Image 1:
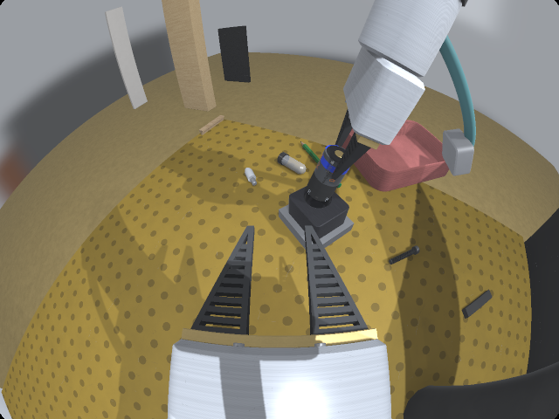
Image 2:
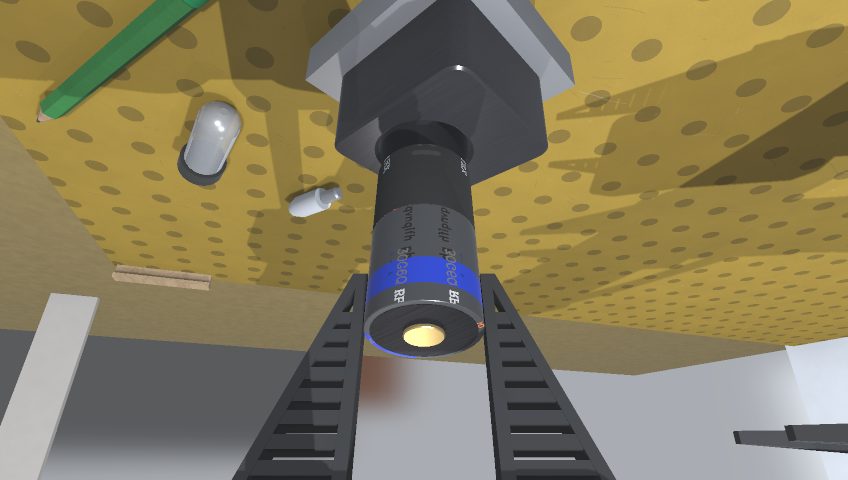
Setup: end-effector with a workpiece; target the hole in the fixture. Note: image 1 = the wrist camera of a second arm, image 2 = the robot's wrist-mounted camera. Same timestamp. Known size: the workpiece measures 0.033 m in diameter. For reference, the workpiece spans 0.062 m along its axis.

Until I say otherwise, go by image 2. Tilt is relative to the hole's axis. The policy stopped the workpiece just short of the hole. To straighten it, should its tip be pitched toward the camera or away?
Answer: Its tip should be pitched toward the camera.
